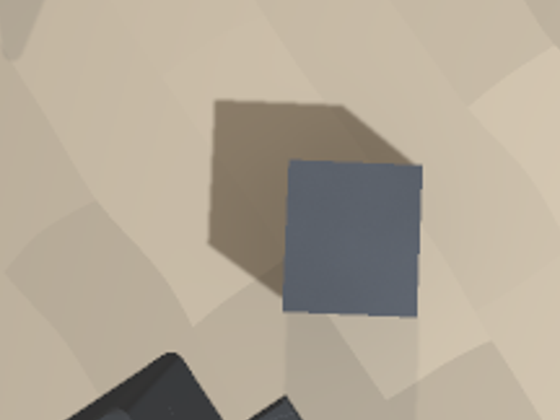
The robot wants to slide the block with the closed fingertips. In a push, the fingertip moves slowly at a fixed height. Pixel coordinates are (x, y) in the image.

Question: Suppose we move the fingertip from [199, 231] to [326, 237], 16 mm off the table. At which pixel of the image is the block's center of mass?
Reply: [352, 236]

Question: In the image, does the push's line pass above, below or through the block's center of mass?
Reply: Through it

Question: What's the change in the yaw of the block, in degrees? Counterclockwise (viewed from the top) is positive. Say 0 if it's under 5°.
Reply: 0
